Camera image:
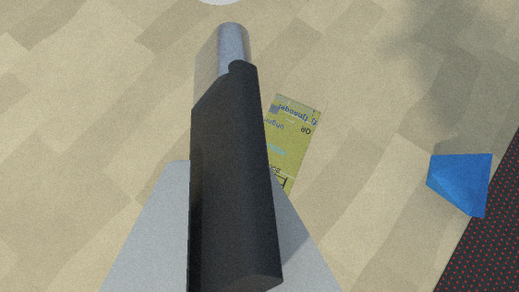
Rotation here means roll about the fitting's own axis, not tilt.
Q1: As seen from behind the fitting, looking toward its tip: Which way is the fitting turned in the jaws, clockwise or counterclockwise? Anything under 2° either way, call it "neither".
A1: Clockwise
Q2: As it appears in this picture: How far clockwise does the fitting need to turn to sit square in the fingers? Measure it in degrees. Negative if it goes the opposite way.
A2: -31
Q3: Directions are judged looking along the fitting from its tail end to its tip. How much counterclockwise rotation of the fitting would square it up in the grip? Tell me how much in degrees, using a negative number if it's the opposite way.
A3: 31
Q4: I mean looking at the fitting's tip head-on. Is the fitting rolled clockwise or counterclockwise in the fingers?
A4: Counterclockwise
